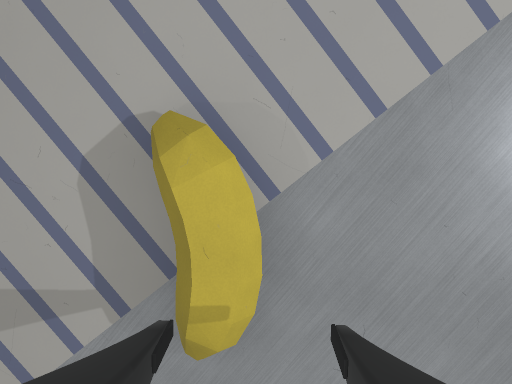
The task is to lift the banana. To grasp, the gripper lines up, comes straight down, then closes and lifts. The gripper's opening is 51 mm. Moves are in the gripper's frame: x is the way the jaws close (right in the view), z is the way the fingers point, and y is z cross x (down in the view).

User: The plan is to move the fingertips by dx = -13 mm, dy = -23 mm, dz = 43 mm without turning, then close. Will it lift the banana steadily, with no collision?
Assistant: Yes.

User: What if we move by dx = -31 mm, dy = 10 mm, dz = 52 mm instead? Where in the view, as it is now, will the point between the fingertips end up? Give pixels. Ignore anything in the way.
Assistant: [186, 298]
